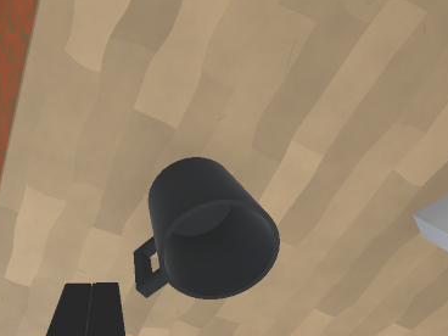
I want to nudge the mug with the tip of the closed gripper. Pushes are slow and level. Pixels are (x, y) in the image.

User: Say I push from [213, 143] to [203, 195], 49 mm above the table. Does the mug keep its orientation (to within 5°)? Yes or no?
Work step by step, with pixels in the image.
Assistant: In the image, it goes mostly down.
The center of mass is at [194, 223]. Projected to the push's height, it's at [198, 232].
The push's line passes through the center of mass.
Pushing down, through the center of mass, slides it with almost no turn.
Answer: Yes
